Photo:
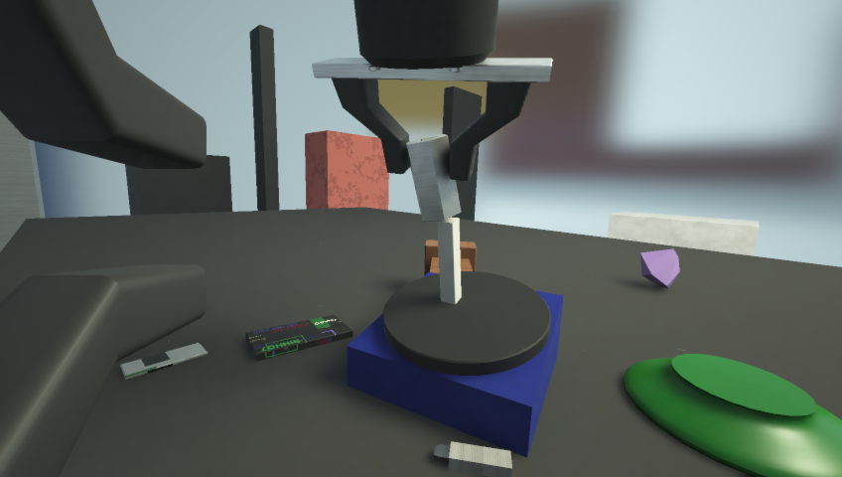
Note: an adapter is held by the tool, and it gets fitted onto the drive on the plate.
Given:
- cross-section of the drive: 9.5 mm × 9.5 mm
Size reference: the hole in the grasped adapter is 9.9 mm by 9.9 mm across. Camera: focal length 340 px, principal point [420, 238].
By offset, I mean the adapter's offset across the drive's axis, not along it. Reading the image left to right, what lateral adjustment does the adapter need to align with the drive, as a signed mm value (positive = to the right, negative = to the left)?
+3.8 mm
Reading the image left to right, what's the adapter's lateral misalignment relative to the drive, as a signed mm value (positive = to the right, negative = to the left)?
-3.8 mm
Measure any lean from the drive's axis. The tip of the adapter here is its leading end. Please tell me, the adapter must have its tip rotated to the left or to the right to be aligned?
To the left.
